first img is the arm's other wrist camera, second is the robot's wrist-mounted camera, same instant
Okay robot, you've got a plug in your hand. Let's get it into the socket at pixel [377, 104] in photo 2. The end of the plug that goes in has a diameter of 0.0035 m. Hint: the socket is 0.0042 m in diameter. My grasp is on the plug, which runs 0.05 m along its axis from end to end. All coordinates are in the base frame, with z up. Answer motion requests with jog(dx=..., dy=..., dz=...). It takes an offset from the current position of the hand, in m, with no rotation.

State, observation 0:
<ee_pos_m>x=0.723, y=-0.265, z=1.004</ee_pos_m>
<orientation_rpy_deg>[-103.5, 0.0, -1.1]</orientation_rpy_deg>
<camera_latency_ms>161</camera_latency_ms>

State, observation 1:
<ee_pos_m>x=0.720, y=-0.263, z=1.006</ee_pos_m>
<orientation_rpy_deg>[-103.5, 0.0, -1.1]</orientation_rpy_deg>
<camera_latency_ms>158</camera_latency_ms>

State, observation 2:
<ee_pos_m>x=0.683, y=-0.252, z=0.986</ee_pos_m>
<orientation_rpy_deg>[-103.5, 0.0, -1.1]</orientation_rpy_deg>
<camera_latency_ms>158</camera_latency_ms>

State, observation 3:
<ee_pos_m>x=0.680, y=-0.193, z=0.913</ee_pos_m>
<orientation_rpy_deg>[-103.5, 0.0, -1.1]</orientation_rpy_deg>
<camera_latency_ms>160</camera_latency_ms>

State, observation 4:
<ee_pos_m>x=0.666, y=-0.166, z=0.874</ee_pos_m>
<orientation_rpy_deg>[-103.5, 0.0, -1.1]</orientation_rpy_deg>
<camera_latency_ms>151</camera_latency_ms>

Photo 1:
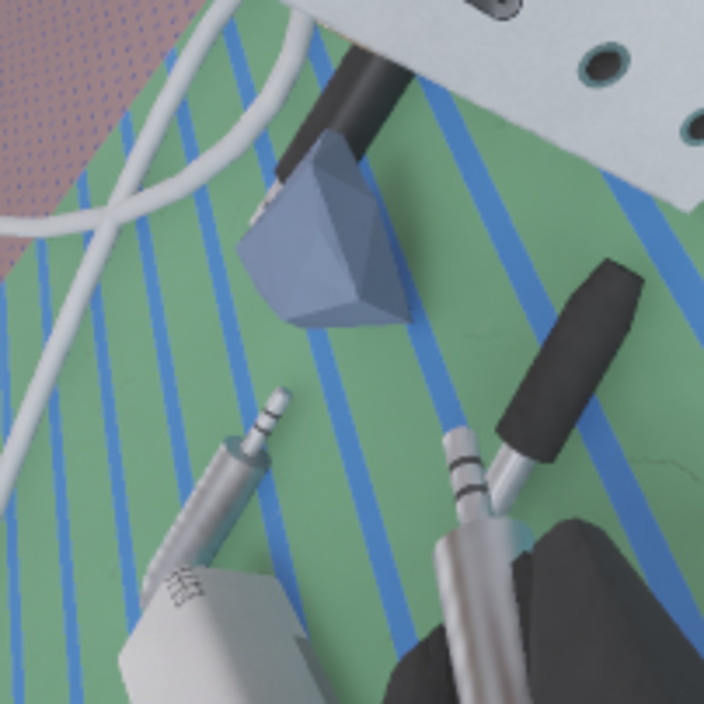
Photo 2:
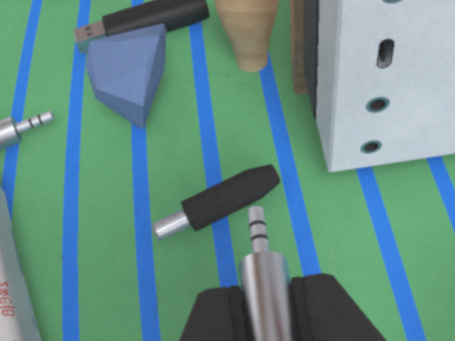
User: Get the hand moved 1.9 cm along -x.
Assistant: jog(dx=-0.019, dy=0.000, dz=0.000)
